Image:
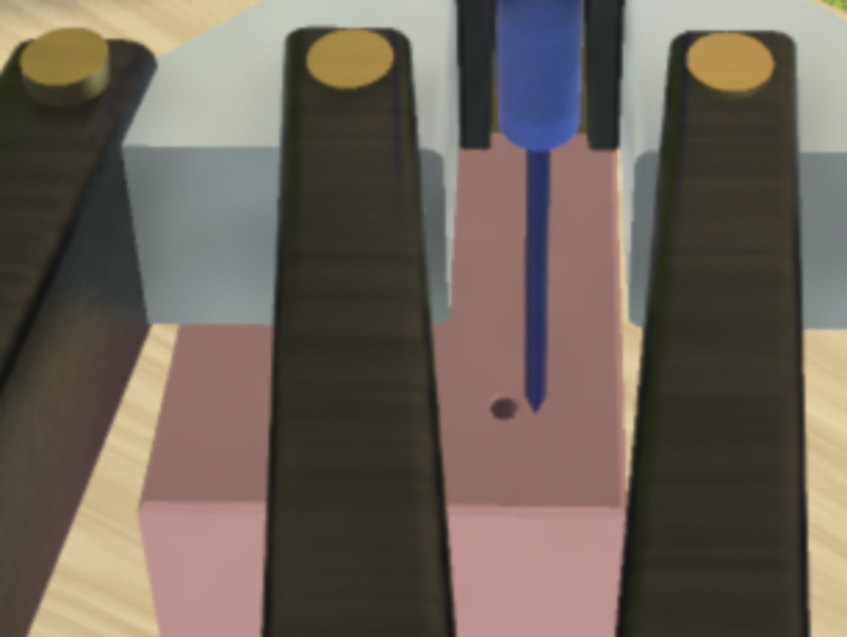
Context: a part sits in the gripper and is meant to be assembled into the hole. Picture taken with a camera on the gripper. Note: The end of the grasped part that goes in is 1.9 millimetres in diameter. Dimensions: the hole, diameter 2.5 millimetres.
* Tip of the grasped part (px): (535, 412)
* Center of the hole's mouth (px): (503, 407)
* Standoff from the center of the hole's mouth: 11 mm
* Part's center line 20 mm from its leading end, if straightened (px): (534, 248)
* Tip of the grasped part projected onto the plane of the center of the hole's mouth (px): (535, 491)
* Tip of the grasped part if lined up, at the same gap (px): (502, 329)
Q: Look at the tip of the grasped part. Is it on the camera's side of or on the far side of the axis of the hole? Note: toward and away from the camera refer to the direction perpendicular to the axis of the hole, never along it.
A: Camera's side
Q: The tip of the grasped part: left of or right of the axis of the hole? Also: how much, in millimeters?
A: 3 mm right
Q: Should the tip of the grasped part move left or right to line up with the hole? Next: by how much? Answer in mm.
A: 3 mm left
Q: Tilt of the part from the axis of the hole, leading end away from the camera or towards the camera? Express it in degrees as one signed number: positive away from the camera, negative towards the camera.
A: 5
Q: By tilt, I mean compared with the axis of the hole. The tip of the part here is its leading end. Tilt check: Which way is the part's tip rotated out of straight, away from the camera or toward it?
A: The tip is rotated 5° away from the camera.
